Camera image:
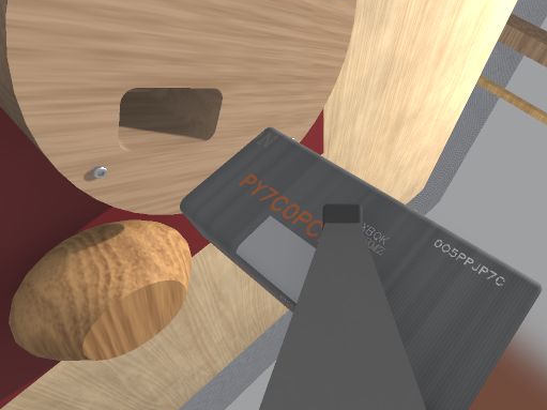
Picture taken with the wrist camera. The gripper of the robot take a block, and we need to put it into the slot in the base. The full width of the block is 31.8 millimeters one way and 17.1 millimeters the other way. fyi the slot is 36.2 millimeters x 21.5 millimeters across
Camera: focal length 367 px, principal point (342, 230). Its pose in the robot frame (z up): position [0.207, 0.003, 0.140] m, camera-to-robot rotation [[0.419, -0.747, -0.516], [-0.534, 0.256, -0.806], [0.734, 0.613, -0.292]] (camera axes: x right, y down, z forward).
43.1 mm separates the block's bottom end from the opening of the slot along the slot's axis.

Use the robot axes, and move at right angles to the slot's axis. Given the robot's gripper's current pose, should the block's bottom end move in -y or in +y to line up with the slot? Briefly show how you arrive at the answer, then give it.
Move down in the image ≈ -1.8 mm, along [-0.79, 0.61, 0.00]
Move away from the camera ≈ 13.2 mm, along [-0.61, -0.79, 0.00]
y: -1.8 × 0.61 + 13.2 × -0.79 = -11.5 mm
Final answer: -y

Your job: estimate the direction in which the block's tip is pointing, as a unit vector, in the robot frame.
[-0.15, -0.05, -0.99]

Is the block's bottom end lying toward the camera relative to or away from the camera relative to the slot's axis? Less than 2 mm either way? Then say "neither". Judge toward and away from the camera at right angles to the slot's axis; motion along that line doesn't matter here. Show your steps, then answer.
Tip at (237, 181), slot at (174, 118)
Gap along the axis ≈ 43.1 mm
Pushed straight in, it lands at (143, 99)
Its miss has a component of 35.6 px toward the camera
Scale that way ≈ 2.7 px/mm
Offset = 35.6 / 2.7 = 13.2 mm
Final answer: Toward

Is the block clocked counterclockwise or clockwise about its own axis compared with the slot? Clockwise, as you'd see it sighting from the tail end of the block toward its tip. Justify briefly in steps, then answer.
Across its tip, its midline runs from (193, 220) to (277, 146)
Matched to the slot, that would run from (185, 192) to (278, 173)
So it's rolled about 35° counterclockwise
Final answer: Counterclockwise

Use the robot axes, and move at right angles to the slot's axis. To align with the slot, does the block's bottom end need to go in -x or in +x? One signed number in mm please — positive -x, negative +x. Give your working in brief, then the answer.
Move down in the image ≈ -1.8 mm, along [-0.79, 0.61, 0.00]
Move away from the camera ≈ 13.2 mm, along [-0.61, -0.79, 0.00]
x: -1.8 × -0.79 + 13.2 × -0.61 = -6.6 mm
Final answer: 6.6

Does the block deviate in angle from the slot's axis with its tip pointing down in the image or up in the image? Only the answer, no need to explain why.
Down

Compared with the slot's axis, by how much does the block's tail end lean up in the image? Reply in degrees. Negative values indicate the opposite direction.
5

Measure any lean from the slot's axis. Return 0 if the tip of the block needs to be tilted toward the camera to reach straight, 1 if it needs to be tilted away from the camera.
0

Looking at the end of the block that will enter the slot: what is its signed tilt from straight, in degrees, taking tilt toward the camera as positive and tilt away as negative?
-8°

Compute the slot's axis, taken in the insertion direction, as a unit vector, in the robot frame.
[0.00, 0.00, -1.00]
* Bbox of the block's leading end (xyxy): [177, 125, 284, 236]
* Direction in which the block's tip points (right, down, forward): [-0.76, -0.51, 0.41]
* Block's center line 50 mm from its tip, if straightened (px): (381, 309)
